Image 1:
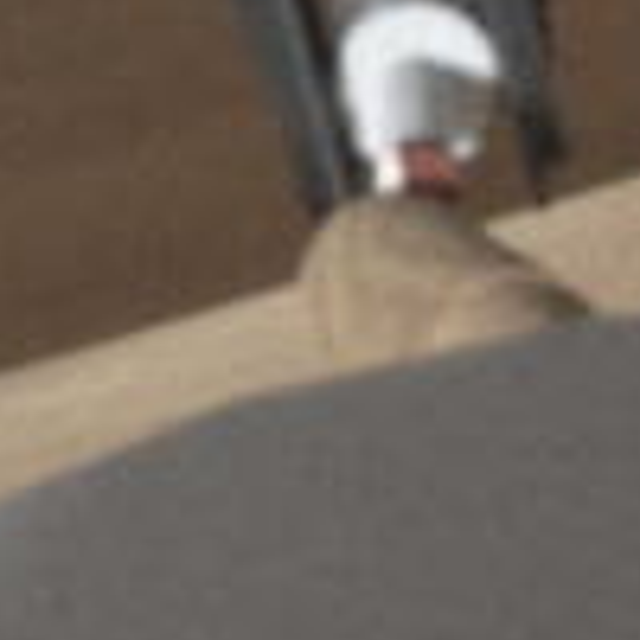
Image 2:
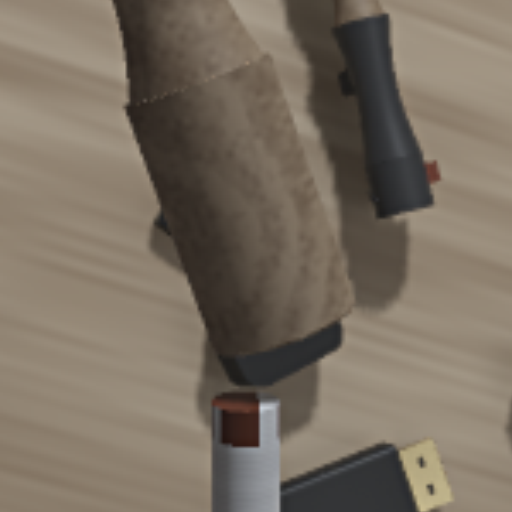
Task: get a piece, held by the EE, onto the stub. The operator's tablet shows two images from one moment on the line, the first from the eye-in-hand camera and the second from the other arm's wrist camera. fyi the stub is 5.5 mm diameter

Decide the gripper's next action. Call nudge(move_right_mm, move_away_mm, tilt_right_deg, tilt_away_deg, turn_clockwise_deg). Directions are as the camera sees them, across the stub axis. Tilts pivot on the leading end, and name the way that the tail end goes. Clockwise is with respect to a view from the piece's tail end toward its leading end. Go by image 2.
nudge(-3.1, -4.3, 20, -3, 0)
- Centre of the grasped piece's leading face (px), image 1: (387, 280)
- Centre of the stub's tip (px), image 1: (419, 187)
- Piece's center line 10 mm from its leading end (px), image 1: (443, 320)
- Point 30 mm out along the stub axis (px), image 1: (425, 331)
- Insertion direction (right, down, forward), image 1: [-0.13, -0.17, 0.98]
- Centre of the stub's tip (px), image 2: (245, 401)
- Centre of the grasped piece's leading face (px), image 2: (285, 328)
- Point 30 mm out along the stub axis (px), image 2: (247, 16)
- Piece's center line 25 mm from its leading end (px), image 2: (179, 32)
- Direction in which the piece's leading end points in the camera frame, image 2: [0.34, 0.92, 0.21]
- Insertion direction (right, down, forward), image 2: [0.00, 0.96, 0.28]
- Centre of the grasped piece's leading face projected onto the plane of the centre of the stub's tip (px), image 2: (285, 385)
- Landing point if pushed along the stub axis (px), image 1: (387, 258)
